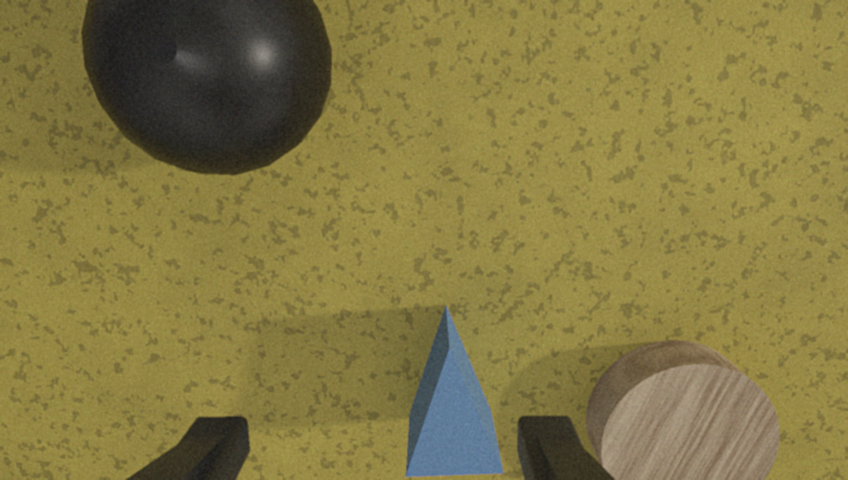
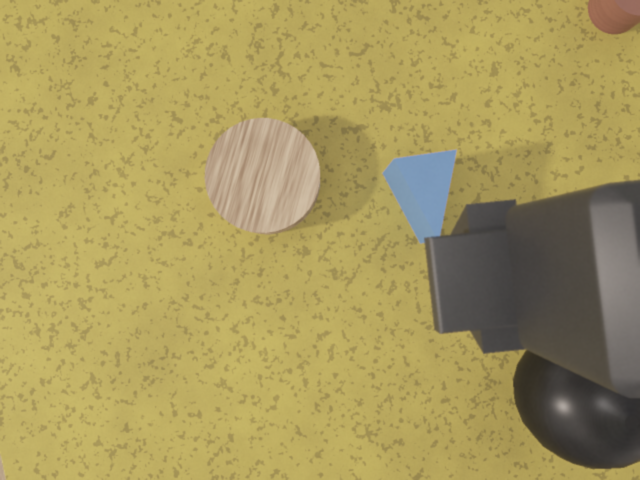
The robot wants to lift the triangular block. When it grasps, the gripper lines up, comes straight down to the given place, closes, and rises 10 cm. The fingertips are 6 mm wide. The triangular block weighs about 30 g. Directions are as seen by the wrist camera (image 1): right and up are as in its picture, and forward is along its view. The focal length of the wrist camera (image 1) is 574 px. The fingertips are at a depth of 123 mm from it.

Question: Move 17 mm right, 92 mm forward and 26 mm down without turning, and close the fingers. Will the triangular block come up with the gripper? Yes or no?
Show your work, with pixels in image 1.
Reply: Open fingertips: [368, 420] and [521, 420]
Their height above the table: 22 mm
Way in: clear.
The fingers overlap it by 20 mm from their tips.
Width at the pads: 29 mm
Once gripped, the pads press on it about 20° from head-on.
Weight: about 30 g
Center of mass: [450, 403], 7 mm horizontally from the middle of where it's gripped
The pads can hold that.
Answer: Yes

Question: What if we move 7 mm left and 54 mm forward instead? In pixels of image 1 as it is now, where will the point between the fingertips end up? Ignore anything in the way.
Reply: [372, 374]

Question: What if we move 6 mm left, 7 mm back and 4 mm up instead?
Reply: [352, 427]

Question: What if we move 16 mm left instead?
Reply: [310, 434]
